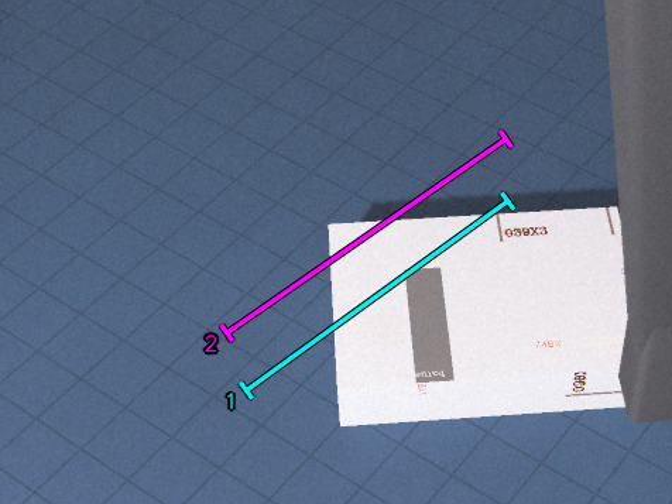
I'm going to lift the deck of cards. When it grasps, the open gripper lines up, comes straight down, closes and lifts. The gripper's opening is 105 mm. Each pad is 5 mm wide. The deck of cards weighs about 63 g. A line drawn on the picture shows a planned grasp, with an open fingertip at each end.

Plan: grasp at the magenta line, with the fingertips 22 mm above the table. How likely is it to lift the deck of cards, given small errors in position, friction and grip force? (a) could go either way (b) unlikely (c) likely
b
